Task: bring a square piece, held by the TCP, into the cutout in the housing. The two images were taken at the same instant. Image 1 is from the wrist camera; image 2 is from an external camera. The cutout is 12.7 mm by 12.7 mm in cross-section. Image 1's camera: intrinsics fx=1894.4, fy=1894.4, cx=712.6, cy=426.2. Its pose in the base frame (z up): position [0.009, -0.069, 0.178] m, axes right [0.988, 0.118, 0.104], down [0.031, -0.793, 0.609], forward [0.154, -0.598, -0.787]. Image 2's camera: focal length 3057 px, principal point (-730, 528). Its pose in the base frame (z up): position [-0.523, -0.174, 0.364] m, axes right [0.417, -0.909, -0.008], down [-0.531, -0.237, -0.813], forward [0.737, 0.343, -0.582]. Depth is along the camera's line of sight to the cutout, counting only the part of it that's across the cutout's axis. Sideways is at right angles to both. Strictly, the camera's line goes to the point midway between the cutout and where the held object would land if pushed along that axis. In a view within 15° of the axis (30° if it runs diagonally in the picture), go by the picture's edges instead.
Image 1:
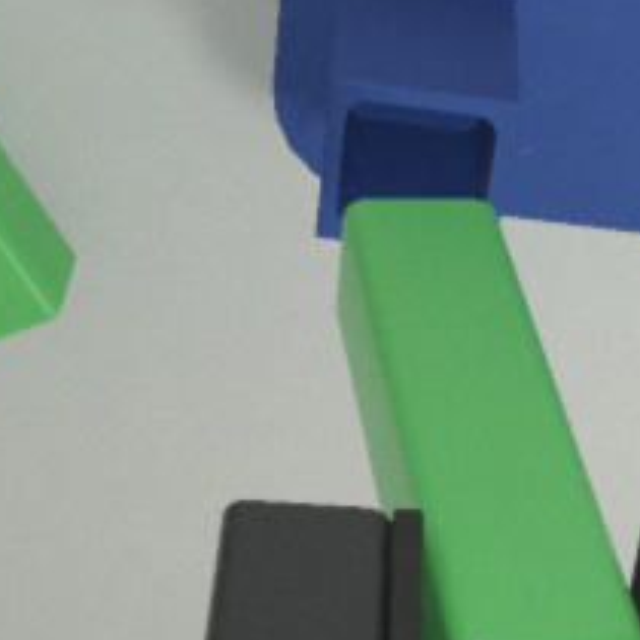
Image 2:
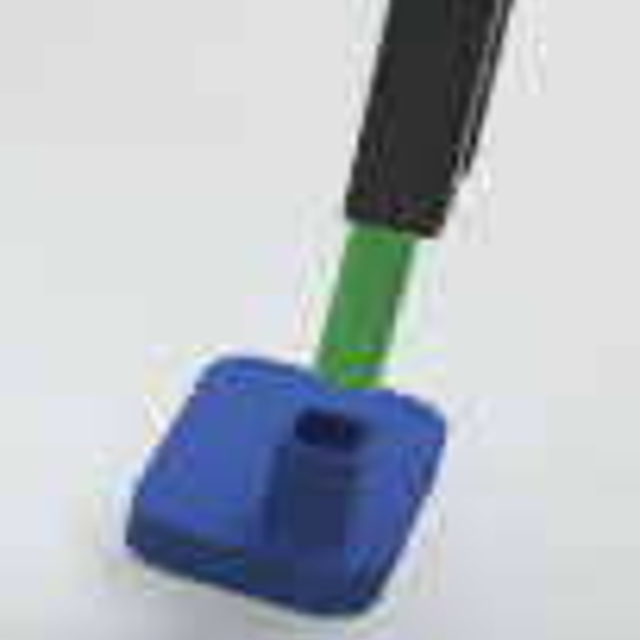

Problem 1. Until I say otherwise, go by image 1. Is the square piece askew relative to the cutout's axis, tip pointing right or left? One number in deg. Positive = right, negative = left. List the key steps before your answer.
Tip at (414, 259)
30 mm back along its center line: (483, 499)
If it were straight, that would be at (405, 494)
The difference has a component of 77.9 px right
At about 14.61 px/mm, that's 77.9 / 14.61 = 5.3 mm
Its back end leans asin(5.3 / 30) = 10° that way, so its tip points left
Answer: -10
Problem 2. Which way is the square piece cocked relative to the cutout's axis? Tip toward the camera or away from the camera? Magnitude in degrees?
Toward, 1 degree
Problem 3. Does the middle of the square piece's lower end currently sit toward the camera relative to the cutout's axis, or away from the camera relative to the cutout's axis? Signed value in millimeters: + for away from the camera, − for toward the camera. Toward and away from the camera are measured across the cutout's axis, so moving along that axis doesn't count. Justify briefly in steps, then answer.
Image 1: tip at (414, 259), cutout at (415, 173)
Image 2: tip at (346, 378), cutout at (329, 431)
Let g be the gap along the axis, d the offset away from image 1's camera, and s the offset to the right in image 1
s ≈ 0.2 mm
In image 1 it looks 6.9 mm out along the axis: 0.5 g + 0.87 d = 6.9
In image 2 it looks 10.5 mm out along the axis: 0.85 g - 0.03 d + 0.53 s = 10.5
Solving: g = 12.3 mm, d = 0.9 mm
Answer: +0.9
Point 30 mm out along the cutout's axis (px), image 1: (407, 379)
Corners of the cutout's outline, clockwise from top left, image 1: (347, 97), (499, 118), (479, 245), (333, 227)
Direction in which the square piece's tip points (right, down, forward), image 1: [-0.27, -0.62, 0.73]
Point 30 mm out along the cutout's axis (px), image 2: (360, 297)
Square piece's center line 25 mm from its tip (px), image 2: (379, 256)
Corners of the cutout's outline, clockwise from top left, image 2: (304, 406), (370, 424), (354, 456), (287, 438)
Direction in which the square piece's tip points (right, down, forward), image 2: [-0.09, 0.89, 0.45]
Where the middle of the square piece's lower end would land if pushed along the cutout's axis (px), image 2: (334, 431)
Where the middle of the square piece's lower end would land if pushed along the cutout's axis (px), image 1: (417, 182)
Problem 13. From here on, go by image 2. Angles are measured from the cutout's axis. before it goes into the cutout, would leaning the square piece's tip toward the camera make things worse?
yes
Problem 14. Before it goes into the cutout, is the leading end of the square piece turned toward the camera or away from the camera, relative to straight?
toward
